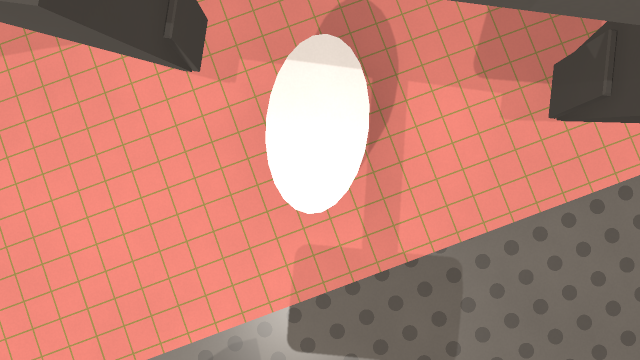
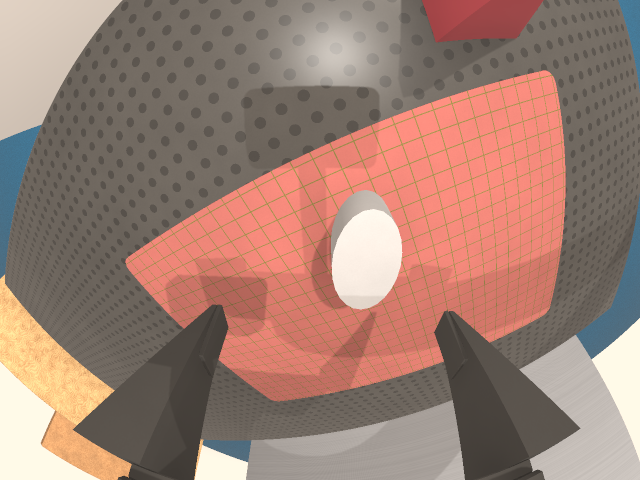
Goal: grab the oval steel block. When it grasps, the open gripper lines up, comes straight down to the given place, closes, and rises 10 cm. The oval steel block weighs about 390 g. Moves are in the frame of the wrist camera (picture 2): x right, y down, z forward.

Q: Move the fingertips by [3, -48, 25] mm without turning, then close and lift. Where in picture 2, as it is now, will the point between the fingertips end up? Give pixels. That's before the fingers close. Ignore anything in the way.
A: [339, 225]

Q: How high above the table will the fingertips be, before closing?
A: 8 mm

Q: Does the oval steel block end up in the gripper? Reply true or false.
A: true

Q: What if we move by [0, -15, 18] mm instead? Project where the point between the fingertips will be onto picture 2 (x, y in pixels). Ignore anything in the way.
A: [333, 287]

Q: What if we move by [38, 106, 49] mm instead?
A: [376, 424]

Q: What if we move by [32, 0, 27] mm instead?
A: [385, 307]
